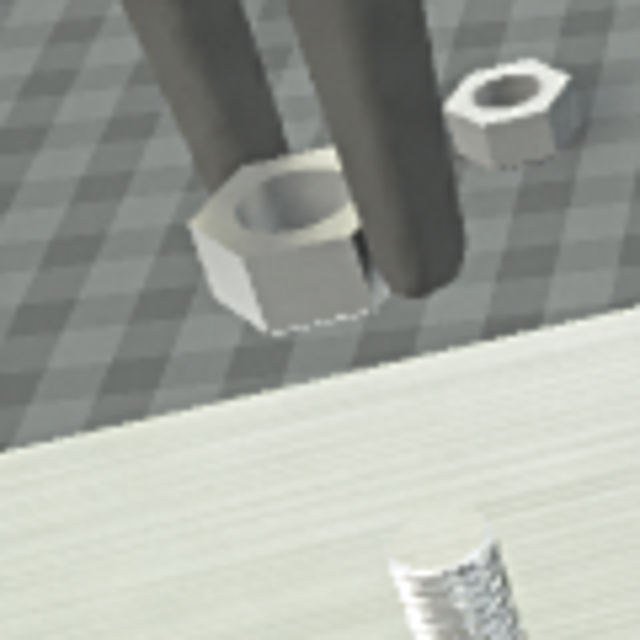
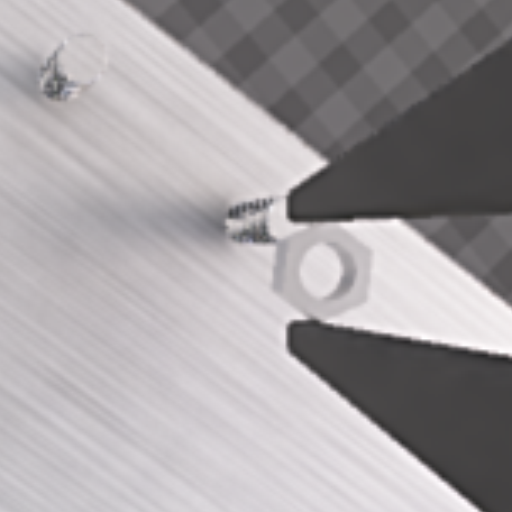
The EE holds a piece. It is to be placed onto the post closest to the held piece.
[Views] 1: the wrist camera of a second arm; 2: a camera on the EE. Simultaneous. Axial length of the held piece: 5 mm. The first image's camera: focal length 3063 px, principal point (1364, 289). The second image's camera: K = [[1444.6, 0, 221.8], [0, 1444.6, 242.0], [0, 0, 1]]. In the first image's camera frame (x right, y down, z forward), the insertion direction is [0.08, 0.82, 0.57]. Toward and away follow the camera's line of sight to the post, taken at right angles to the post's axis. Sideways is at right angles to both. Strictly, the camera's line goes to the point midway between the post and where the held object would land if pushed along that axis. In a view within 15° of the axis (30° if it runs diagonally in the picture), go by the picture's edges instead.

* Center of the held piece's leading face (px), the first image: (321, 278)
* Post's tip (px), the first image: (438, 538)
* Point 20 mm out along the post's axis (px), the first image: (341, 240)
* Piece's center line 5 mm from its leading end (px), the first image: (296, 201)
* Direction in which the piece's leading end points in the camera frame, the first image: [0.08, 0.82, 0.57]
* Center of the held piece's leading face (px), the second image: (314, 270)
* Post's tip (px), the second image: (290, 219)
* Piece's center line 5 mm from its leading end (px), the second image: (328, 271)
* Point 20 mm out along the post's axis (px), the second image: (342, 217)
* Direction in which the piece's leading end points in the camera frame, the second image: [-0.23, 0.00, 0.97]
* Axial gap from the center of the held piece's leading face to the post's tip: 14.7 mm
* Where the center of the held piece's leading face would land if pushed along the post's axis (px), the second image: (278, 268)
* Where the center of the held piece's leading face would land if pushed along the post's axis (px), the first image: (392, 490)
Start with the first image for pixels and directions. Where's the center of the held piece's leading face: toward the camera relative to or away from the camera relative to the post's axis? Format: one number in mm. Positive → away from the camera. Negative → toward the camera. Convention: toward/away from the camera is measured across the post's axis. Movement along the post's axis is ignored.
5.8
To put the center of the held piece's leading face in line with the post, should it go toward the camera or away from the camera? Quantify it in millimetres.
Toward, 5.8 mm
